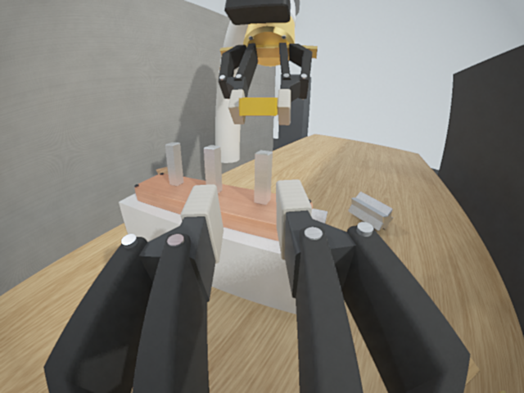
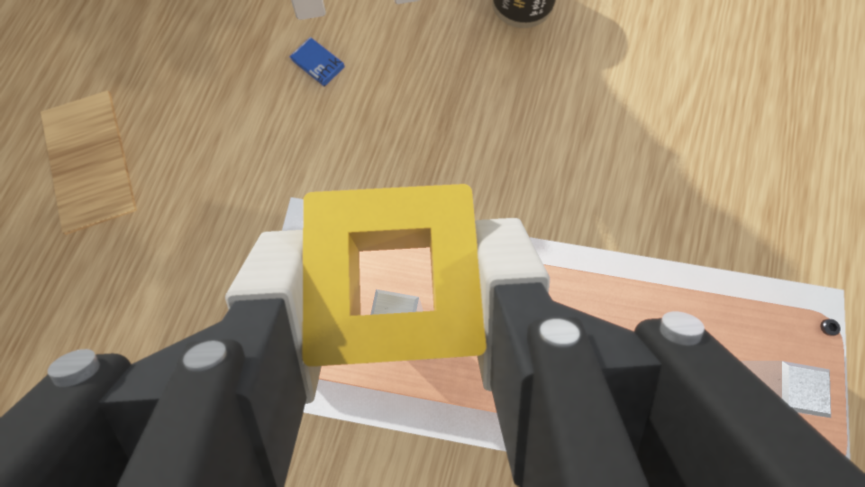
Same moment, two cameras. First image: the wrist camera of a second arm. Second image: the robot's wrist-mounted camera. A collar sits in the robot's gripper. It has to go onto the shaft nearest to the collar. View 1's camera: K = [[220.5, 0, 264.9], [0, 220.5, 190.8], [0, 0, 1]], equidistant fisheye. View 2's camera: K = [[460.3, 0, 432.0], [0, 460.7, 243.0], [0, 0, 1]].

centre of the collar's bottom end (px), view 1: (260, 114)
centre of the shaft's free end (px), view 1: (264, 152)
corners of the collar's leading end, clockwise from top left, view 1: (238, 116), (246, 113), (279, 113), (276, 116)
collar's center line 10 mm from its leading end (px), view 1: (260, 102)
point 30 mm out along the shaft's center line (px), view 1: (265, 117)
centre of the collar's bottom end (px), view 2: (396, 284)
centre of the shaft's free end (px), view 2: (392, 314)
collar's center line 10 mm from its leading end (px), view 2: (393, 275)
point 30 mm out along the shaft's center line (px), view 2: (378, 300)
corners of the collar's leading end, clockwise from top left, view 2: (320, 217), (464, 209), (476, 356), (321, 366)
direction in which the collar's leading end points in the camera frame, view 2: [-0.02, 0.25, 0.97]
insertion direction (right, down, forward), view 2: [0.01, 0.24, 0.97]
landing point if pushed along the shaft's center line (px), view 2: (406, 303)
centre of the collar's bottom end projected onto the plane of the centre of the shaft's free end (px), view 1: (259, 152)

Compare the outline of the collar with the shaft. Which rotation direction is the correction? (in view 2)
Clockwise

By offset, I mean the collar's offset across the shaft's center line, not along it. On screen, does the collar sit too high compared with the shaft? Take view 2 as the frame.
Yes

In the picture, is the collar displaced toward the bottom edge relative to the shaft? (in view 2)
No

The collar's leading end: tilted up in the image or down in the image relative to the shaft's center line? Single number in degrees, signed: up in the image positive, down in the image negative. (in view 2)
-0.2
